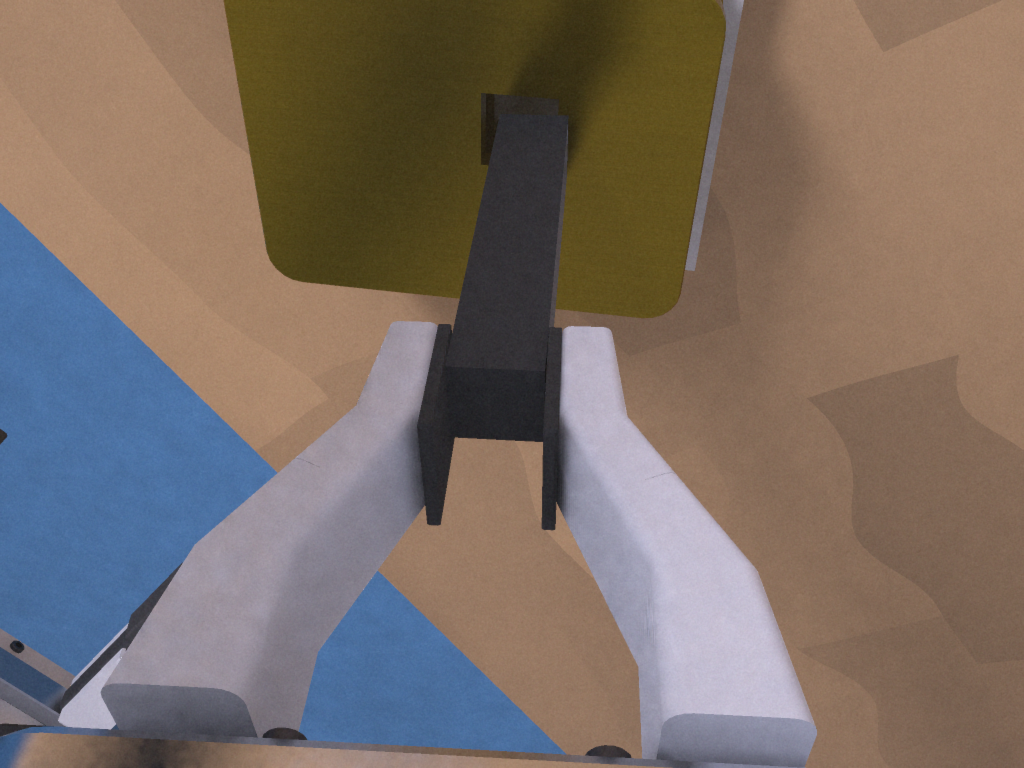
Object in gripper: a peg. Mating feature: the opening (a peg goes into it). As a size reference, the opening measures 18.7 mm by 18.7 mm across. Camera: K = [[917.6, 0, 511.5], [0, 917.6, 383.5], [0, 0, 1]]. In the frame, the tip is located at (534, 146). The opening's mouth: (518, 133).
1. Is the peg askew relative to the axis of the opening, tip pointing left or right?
Left
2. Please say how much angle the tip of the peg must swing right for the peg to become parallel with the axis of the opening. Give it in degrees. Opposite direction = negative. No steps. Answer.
+4
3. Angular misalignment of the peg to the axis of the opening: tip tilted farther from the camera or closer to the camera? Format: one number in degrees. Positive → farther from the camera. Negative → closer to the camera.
-1
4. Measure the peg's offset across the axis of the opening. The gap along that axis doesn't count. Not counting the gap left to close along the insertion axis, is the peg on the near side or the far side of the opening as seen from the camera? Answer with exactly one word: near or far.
far
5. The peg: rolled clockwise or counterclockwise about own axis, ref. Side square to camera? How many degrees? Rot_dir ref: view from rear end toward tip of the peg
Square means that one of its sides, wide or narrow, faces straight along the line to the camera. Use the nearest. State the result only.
8° counterclockwise
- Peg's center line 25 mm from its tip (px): (526, 198)
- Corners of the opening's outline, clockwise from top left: (481, 92), (558, 99), (554, 171), (480, 164)
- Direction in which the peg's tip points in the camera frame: [0.09, -0.66, 0.74]
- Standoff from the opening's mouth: 0.18 cm
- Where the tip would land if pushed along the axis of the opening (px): (534, 143)
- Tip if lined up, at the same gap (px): (517, 136)
